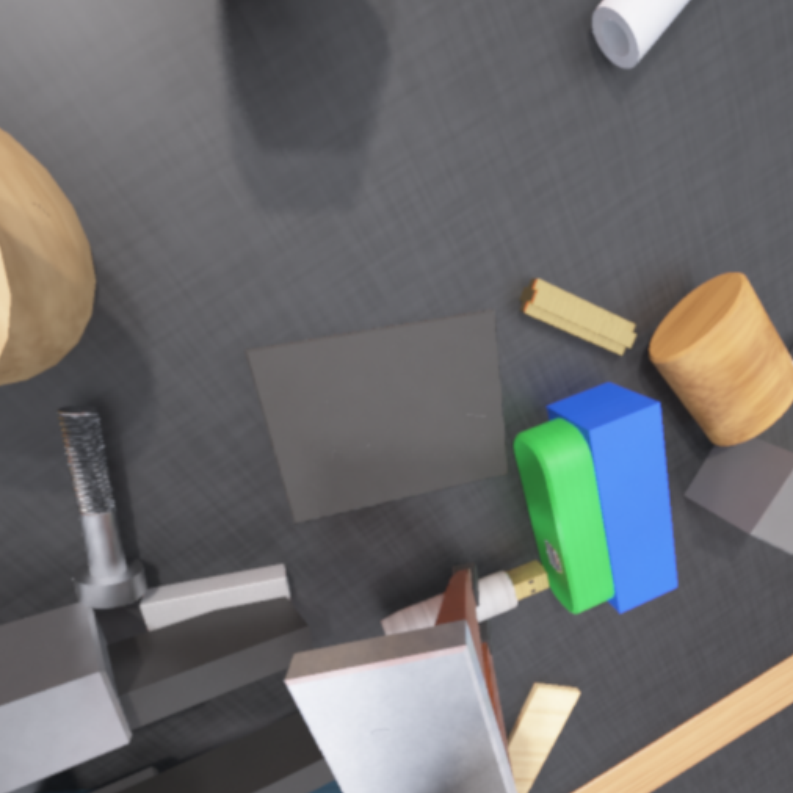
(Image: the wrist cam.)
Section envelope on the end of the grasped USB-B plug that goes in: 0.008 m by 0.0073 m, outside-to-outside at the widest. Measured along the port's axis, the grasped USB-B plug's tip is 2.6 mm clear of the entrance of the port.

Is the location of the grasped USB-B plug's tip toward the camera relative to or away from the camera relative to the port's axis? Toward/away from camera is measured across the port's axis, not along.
away
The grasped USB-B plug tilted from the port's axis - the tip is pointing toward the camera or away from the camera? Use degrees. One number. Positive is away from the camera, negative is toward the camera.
2
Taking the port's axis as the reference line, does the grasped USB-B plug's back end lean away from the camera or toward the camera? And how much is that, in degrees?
toward, 2 degrees
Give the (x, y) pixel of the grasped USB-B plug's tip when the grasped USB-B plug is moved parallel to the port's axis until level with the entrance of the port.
(550, 571)
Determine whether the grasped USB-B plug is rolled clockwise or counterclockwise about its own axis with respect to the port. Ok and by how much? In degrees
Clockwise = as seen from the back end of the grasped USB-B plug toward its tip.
Unclear from this view: somewhere between 14 degrees clockwise and 16 degrees counterclockwise. A closer look or another angle would help.
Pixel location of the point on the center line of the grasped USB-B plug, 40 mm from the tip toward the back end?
(428, 620)
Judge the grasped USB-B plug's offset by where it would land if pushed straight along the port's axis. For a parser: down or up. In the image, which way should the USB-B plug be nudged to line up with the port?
up
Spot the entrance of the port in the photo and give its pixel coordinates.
(553, 557)
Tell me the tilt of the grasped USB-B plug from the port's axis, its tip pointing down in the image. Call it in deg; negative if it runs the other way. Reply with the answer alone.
2
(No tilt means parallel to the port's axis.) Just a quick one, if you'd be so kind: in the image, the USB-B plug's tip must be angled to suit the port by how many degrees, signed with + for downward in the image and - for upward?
-2°
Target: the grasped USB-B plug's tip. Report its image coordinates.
(543, 574)
